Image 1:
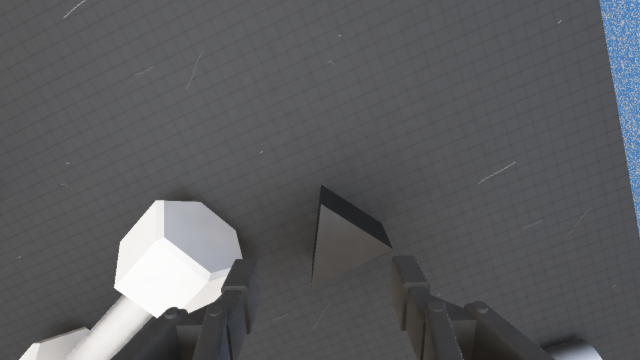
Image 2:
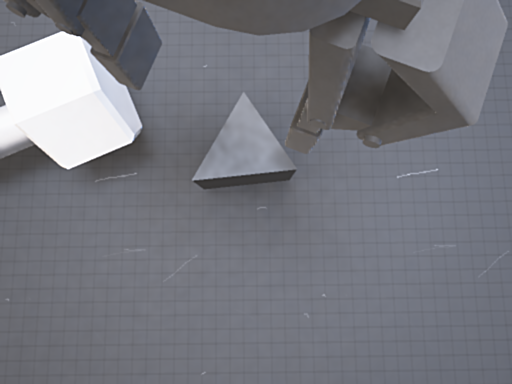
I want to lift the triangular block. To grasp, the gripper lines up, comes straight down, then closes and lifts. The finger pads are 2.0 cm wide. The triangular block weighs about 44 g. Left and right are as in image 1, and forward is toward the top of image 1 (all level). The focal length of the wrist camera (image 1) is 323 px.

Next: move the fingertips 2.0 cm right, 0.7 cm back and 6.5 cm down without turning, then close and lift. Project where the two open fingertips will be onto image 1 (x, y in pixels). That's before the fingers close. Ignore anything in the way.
[308, 232] and [400, 230]

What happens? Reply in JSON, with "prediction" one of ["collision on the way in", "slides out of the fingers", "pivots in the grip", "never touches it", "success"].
{"prediction": "success"}
